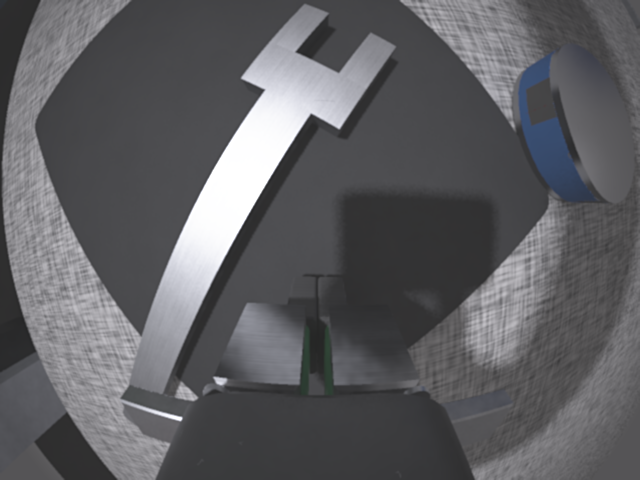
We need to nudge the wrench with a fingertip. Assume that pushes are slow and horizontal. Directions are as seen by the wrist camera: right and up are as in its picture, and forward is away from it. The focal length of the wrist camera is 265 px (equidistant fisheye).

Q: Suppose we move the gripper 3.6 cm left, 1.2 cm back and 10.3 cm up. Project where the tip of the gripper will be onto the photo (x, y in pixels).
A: (233, 59)

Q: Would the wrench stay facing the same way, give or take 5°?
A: No.
